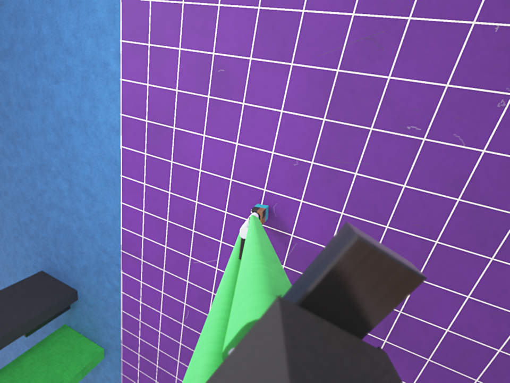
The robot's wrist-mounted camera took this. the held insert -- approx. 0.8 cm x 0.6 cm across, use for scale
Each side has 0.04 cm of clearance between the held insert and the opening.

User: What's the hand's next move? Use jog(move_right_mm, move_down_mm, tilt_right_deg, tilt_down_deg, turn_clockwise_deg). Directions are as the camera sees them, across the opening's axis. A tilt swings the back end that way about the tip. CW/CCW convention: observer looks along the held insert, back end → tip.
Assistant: jog(-4.7, 6.9, -9, 4, 1)
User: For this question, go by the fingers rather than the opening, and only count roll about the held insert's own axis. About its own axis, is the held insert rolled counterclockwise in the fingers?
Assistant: yes
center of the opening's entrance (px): (256, 217)
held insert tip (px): (254, 217)
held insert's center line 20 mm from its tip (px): (248, 226)
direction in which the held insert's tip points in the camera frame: [0.20, -0.19, 0.96]
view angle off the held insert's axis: 21°
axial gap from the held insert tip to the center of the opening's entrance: 17.0 mm
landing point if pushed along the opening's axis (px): (261, 210)
